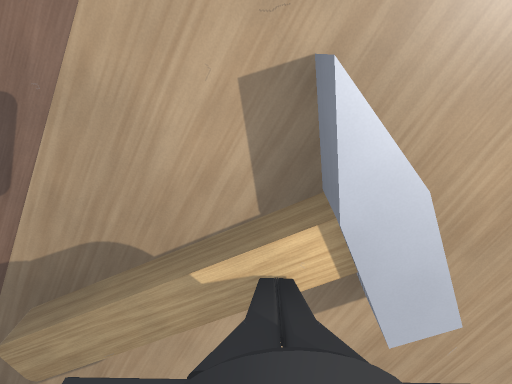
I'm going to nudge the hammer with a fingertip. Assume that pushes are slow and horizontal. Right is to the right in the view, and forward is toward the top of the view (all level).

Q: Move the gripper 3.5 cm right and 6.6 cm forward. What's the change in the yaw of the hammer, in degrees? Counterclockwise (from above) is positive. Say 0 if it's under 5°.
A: -20

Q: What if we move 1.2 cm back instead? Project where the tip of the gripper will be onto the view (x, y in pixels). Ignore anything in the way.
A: (275, 302)

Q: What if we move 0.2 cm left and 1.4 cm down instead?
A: (270, 261)
